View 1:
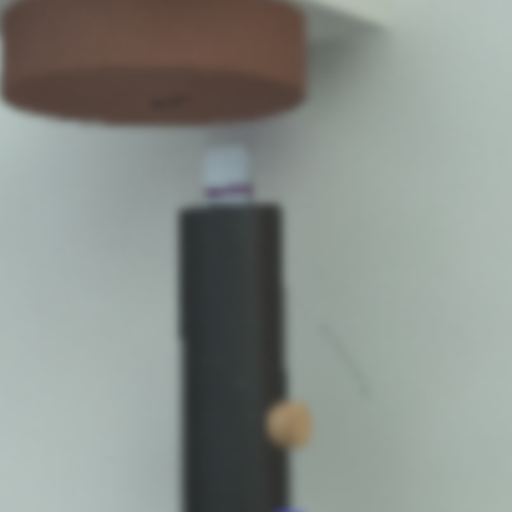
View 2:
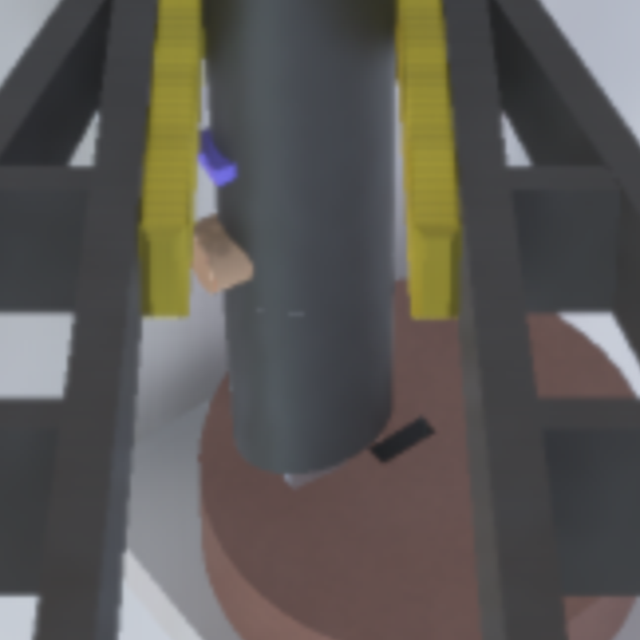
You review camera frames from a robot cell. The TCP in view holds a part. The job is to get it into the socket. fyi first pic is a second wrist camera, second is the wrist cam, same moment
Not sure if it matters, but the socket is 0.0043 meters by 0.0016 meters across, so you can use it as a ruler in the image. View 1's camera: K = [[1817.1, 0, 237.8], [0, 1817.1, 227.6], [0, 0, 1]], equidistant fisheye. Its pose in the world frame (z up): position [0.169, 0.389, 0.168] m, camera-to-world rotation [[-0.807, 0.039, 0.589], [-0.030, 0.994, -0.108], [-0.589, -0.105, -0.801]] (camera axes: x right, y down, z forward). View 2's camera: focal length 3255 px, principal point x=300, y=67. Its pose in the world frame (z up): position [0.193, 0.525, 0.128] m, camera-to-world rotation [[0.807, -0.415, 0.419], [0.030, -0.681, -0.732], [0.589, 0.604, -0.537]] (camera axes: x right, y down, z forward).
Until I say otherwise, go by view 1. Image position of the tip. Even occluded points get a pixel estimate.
x=228, y=148

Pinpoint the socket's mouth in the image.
x=169, y=102

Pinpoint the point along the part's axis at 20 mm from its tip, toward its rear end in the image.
x=233, y=370

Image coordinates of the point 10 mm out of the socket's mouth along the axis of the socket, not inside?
x=169, y=207

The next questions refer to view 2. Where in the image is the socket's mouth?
x=402, y=440

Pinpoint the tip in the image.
x=315, y=470

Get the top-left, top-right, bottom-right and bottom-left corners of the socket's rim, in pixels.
x=367, y=448, x=422, y=415, x=437, y=431, x=382, y=465

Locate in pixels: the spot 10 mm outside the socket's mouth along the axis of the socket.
x=406, y=344

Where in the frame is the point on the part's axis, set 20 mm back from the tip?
x=308, y=270

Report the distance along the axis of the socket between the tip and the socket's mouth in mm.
5.5 mm

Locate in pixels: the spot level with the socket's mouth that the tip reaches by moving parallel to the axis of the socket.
x=314, y=521

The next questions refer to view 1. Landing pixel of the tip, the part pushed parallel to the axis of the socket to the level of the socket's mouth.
x=228, y=88

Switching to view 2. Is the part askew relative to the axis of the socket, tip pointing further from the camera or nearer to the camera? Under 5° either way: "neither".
neither

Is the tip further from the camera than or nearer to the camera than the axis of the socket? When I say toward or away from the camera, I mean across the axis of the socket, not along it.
nearer
